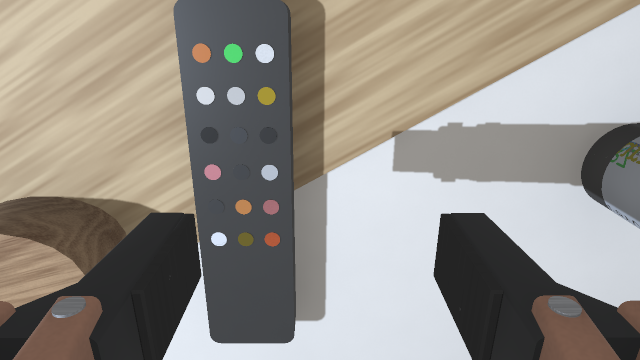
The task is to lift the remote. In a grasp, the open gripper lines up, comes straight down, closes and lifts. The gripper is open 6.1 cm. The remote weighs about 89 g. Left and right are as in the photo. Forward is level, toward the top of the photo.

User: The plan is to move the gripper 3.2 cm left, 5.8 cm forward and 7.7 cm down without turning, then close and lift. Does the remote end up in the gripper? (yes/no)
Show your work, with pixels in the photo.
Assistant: Open fingertips: (155, 10) and (314, 11)
Their height above the table: 0.9 cm
Way in: clear.
The fingers overlap it by 0.7 cm from their tips.
Width at the pads: 4.1 cm
Once gripped, the pads press on it head-on.
Weight: about 89 g
Center of mass: (246, 190), 7.5 cm horizontally from the middle of where it's gripped
The pads can hold that.
Answer: yes

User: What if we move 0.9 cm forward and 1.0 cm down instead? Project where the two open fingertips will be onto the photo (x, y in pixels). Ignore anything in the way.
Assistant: (205, 197) and (429, 198)
